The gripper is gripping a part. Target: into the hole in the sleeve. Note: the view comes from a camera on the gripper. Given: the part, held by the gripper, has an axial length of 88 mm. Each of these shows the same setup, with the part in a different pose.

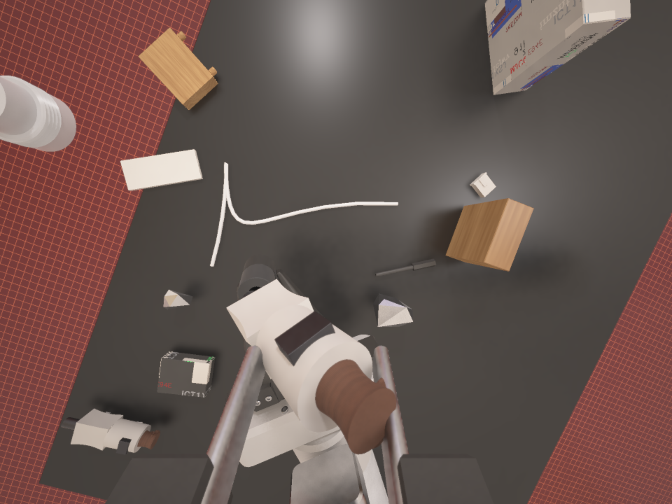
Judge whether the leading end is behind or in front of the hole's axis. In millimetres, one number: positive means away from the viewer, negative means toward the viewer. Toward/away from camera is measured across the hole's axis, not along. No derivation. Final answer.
-6.6
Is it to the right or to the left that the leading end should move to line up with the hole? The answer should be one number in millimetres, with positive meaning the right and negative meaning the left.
2.5
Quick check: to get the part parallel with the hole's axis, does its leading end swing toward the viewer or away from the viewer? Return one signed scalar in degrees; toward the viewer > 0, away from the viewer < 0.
18
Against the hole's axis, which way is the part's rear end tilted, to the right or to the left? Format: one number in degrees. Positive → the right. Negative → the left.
19
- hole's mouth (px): (256, 293)

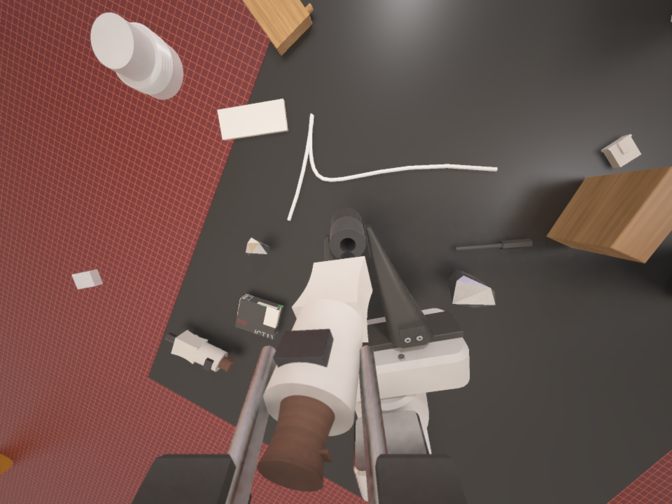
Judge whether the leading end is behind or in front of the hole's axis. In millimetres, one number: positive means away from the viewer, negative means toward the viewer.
1.8
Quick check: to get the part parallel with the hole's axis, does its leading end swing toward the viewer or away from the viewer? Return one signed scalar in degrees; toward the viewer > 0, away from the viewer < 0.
1
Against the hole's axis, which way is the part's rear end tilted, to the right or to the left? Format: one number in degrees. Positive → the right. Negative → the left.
-9
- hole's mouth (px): (347, 245)

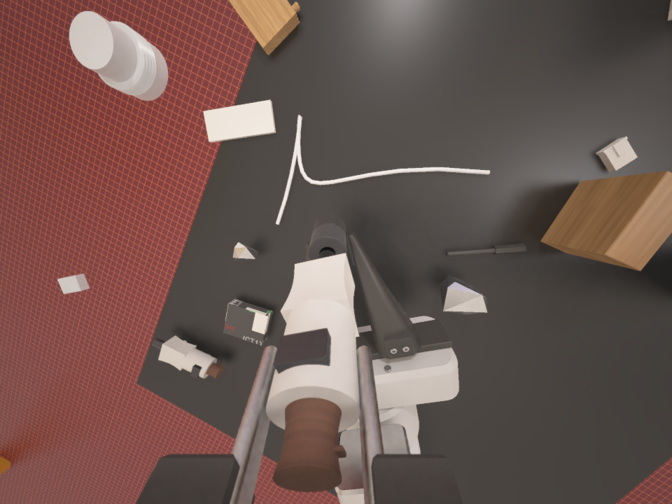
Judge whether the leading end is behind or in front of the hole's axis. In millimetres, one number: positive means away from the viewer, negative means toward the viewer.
0.0
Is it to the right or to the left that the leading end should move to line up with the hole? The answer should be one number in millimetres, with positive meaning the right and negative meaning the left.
0.0
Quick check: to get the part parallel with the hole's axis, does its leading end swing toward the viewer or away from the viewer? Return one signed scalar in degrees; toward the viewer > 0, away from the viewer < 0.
0
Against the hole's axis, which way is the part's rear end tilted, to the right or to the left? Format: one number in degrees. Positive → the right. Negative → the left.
0
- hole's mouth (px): (327, 254)

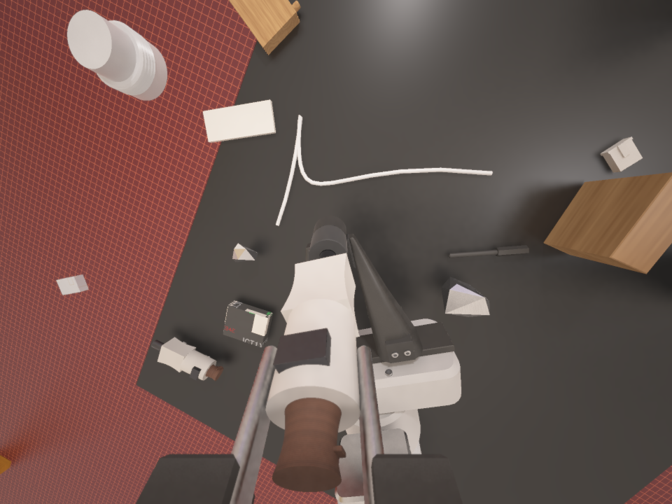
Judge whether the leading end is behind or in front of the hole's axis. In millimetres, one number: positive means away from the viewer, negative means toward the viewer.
0.0
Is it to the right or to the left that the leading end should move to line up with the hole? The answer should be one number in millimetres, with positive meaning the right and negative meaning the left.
0.0
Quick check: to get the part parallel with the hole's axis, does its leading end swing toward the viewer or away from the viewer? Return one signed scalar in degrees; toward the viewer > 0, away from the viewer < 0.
0
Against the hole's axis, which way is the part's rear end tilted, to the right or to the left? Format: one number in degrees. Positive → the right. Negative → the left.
0
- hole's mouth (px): (328, 256)

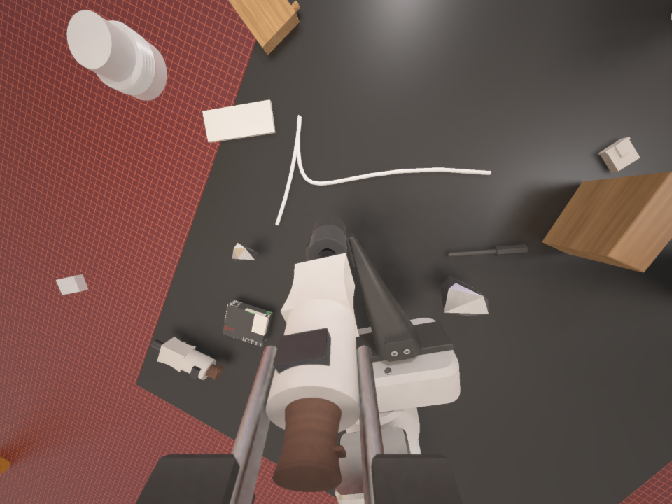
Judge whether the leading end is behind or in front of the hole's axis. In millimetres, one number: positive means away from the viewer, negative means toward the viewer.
0.0
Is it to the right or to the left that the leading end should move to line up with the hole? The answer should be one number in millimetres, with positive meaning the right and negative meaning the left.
0.0
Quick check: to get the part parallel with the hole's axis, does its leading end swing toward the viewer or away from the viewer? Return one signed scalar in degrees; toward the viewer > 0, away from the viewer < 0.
0
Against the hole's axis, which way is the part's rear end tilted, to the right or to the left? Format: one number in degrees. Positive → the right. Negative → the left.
0
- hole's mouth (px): (327, 256)

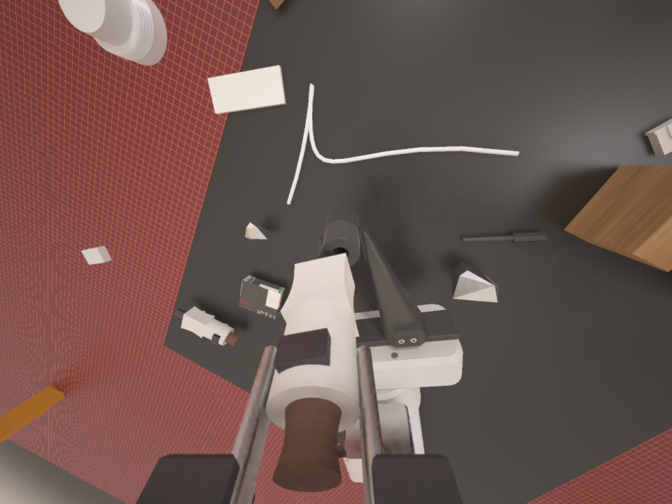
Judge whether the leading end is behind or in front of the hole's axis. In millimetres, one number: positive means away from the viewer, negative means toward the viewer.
1.0
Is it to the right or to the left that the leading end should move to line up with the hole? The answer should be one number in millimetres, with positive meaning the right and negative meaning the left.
6.6
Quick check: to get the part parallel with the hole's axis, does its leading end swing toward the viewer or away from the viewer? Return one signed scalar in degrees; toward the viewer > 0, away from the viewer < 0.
9
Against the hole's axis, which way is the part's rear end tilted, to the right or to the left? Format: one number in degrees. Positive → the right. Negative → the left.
2
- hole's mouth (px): (340, 254)

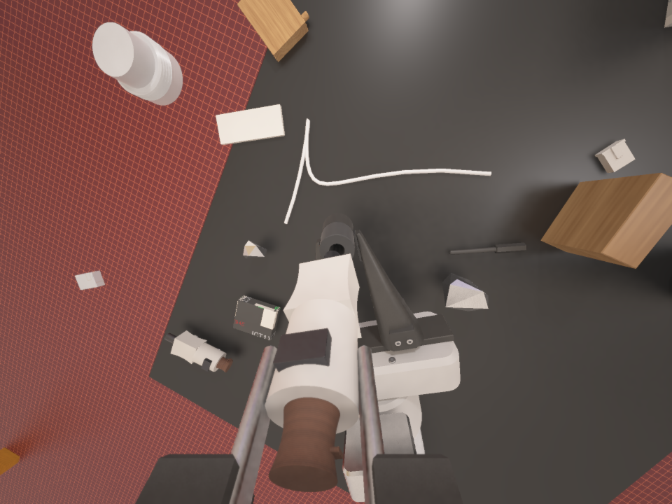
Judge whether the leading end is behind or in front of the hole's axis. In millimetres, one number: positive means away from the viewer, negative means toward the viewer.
-2.7
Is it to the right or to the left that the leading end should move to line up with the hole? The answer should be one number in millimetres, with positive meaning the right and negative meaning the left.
2.2
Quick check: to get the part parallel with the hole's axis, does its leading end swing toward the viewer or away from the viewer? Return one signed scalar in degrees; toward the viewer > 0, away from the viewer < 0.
0
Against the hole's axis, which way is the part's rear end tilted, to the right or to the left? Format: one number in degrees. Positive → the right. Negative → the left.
-2
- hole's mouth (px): (337, 250)

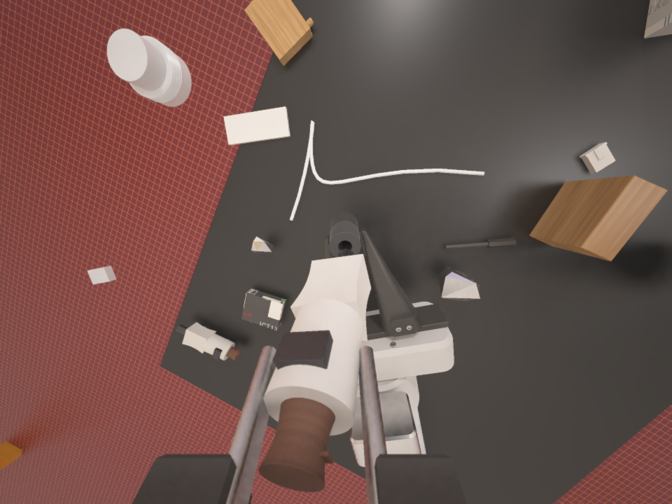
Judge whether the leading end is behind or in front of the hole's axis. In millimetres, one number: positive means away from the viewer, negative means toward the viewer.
-10.8
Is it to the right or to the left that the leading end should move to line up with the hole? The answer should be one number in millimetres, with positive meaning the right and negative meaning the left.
-0.6
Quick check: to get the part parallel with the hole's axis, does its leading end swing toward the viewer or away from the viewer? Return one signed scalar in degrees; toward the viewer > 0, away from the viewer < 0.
1
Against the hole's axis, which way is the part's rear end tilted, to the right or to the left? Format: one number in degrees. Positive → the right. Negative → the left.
-9
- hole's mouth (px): (345, 246)
